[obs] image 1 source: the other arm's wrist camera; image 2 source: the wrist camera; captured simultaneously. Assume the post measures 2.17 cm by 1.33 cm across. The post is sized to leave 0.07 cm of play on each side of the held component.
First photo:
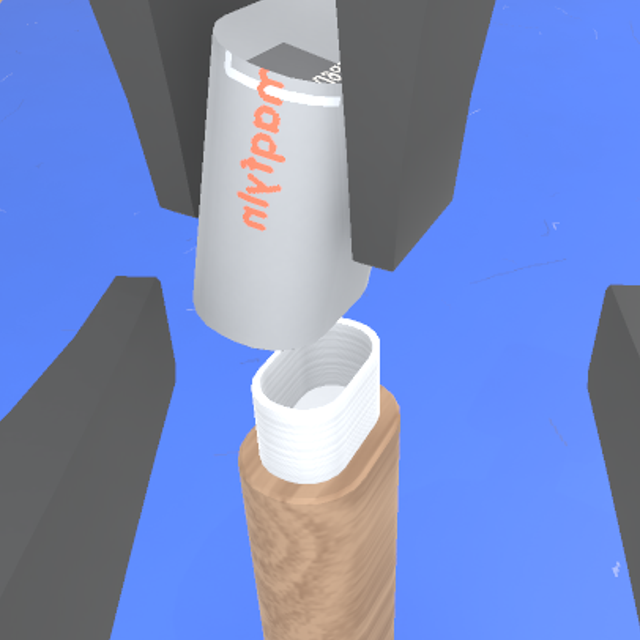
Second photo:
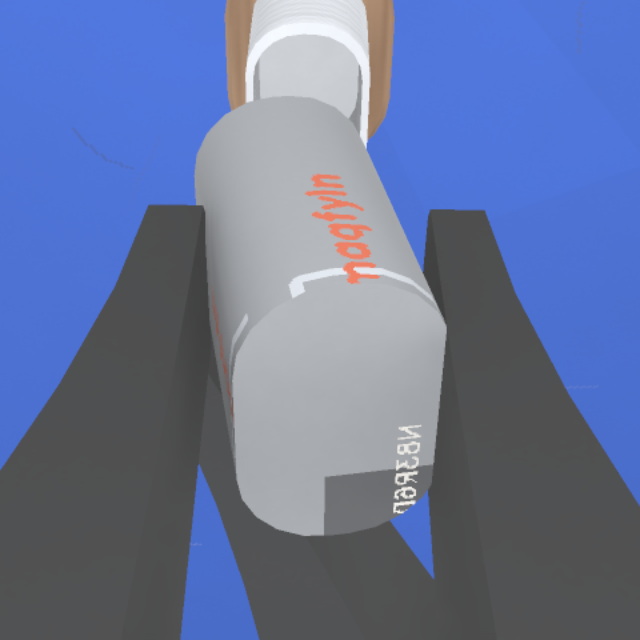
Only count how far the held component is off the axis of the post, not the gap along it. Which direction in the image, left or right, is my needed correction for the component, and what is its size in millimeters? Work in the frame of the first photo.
Right, 4 mm
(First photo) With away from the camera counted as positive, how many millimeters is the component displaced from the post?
-1 mm
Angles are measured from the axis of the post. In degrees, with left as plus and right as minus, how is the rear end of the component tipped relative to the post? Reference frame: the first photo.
-11°
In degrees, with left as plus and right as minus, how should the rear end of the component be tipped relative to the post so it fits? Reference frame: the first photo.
+11°
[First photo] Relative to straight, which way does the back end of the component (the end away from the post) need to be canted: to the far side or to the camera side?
Far side
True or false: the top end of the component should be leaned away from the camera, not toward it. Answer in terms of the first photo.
True
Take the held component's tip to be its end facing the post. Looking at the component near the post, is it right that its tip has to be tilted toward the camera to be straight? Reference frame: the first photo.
Yes
